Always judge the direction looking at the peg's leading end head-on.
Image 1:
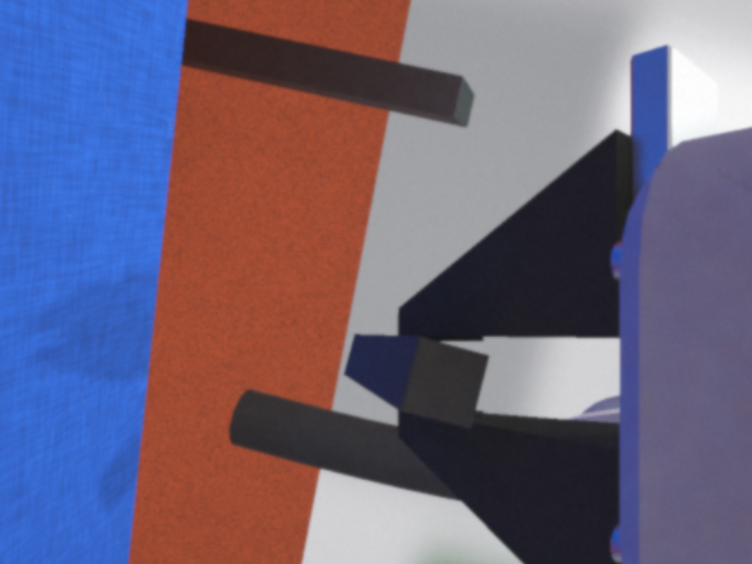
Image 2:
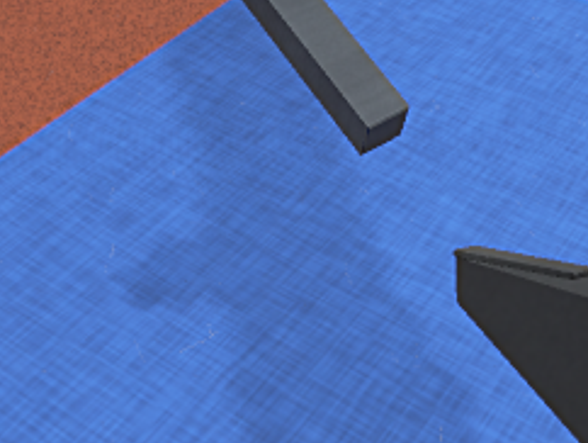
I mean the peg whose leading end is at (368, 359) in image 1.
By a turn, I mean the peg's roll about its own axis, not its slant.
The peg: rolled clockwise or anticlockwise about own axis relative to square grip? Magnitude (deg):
anticlockwise, 15.1 deg

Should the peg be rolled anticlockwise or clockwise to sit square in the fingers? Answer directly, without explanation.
clockwise
